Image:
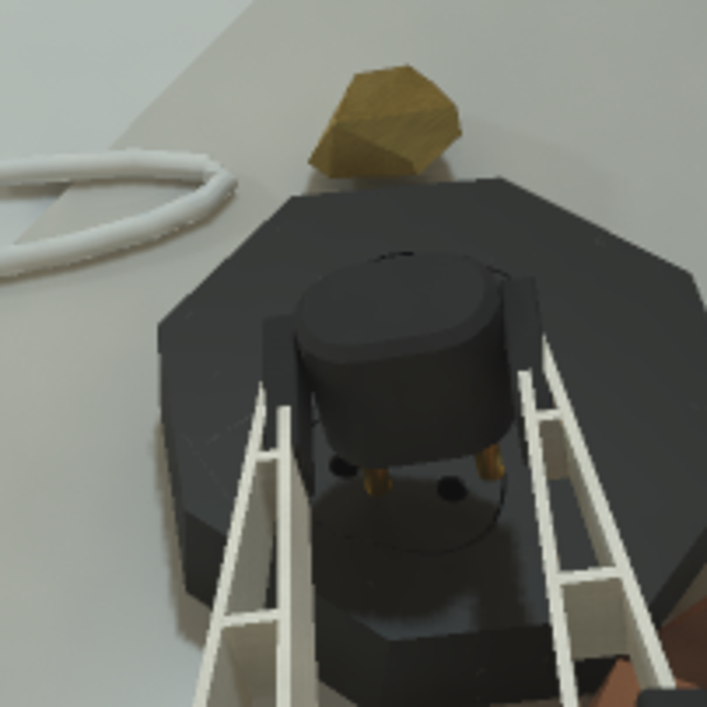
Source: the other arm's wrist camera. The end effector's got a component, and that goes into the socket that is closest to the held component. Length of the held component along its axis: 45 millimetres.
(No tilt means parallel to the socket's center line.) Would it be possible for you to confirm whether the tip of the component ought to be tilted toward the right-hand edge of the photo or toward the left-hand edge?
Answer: It ought to be tilted toward the left-hand edge.
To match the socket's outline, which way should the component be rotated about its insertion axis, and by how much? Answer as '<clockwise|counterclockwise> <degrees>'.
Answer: clockwise 15
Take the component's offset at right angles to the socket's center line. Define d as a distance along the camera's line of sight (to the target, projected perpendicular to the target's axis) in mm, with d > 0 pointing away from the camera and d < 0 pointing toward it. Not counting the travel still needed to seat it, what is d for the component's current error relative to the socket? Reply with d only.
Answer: -3.2
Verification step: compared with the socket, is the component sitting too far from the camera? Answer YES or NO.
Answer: NO
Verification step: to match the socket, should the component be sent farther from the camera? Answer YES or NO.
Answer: YES
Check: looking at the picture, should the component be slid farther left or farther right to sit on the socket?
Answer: Farther left
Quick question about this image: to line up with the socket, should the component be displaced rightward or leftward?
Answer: It should be displaced leftward.
